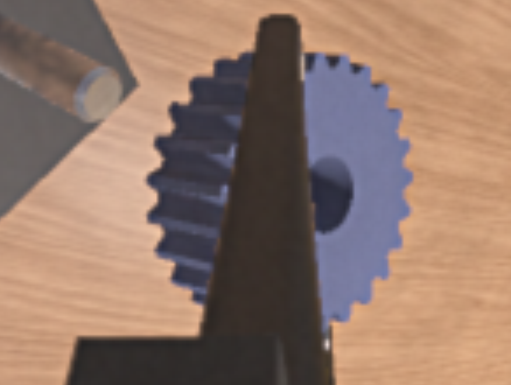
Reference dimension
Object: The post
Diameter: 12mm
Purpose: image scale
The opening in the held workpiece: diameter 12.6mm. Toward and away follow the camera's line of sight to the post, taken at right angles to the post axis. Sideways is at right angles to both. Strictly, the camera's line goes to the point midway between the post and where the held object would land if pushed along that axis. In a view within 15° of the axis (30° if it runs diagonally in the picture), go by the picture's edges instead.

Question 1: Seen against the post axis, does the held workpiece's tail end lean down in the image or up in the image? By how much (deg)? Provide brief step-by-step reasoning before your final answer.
Leading end at (250, 184)
10 mm back along its center line: (294, 190)
If it were straight, that would be at (295, 205)
The difference has a component of 13.2 px up in the image
At about 6.09 px/mm, that's 13.2 / 6.09 = 2.2 mm
Its tail end leans asin(2.2 / 10) = 13° that way, so its leading end points down in the image
=> 13 degrees up
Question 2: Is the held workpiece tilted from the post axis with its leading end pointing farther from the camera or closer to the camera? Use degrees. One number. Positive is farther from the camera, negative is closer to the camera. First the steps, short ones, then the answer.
Leading end at (250, 184)
10 mm back along its center line: (294, 190)
If it were straight, that would be at (295, 205)
The difference has a component of 5.5 px closer to the camera
At about 3.45 px/mm, that's 5.5 / 3.45 = 1.6 mm
Its tail end leans asin(1.6 / 10) = 9° that way, so its leading end points farther from the camera
=> +9
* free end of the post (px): (103, 97)
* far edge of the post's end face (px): (117, 104)
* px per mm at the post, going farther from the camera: 3.6
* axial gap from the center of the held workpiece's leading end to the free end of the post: 43.3 mm
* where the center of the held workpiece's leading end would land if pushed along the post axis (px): (92, 103)
